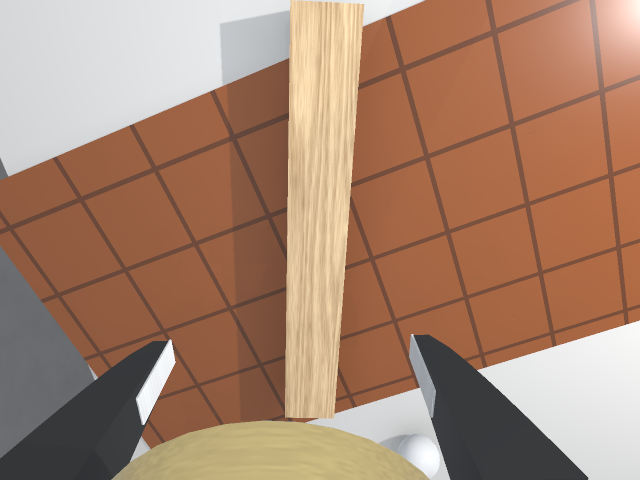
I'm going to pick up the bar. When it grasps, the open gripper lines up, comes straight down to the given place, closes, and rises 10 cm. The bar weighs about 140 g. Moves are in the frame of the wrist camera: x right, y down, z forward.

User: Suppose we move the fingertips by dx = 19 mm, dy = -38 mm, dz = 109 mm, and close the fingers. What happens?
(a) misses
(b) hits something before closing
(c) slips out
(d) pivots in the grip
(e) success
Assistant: e

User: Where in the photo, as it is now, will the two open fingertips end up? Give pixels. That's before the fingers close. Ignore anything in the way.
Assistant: (265, 244) and (400, 242)
